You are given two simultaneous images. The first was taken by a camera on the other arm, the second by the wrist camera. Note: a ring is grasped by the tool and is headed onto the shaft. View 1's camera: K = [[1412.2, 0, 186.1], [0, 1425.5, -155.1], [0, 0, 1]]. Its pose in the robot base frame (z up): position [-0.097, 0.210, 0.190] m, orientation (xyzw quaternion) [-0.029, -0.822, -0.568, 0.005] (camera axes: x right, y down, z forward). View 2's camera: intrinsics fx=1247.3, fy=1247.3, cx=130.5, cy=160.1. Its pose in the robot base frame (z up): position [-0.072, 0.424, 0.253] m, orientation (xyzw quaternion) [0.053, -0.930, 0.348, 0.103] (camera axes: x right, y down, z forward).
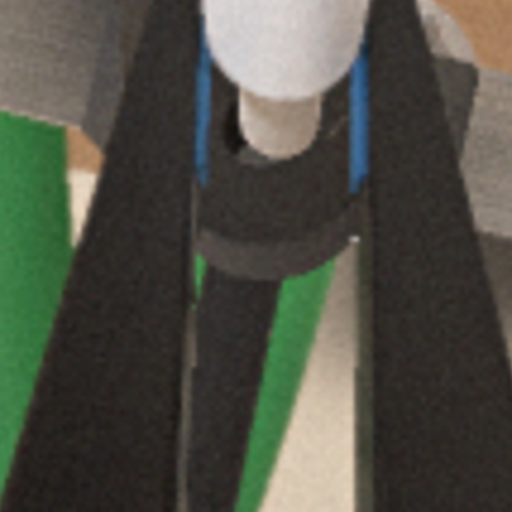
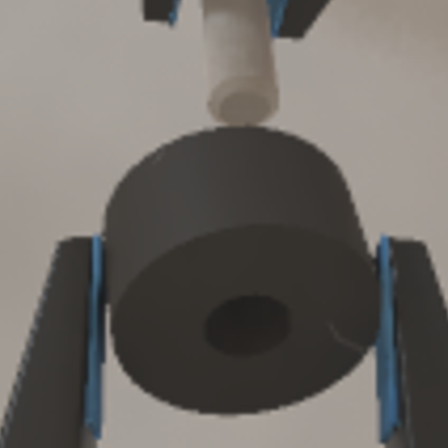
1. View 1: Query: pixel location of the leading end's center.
[259, 129]
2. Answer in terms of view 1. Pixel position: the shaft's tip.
[279, 121]
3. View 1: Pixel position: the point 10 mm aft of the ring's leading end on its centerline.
[265, 162]
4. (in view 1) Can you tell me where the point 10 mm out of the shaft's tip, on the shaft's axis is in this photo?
[277, 149]
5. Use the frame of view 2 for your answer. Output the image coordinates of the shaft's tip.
[244, 109]
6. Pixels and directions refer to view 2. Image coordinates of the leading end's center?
[227, 223]
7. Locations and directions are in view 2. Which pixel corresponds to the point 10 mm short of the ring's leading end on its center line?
[243, 300]
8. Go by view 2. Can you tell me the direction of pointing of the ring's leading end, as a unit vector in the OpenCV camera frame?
[-0.08, -0.63, 0.77]
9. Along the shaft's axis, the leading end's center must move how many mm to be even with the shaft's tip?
13.1 mm
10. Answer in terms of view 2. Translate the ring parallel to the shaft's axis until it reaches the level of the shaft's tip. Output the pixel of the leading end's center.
[220, 128]
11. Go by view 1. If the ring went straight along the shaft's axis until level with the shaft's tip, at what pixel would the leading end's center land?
[259, 90]
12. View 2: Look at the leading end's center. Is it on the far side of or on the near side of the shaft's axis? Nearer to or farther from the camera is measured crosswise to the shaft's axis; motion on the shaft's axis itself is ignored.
Far side
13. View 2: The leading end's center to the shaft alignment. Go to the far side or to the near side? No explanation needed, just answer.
Near side
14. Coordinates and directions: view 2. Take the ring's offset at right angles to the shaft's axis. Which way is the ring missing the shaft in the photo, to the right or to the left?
It's missing it to the left.
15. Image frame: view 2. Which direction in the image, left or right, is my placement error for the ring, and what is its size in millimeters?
Left, 2.5 mm
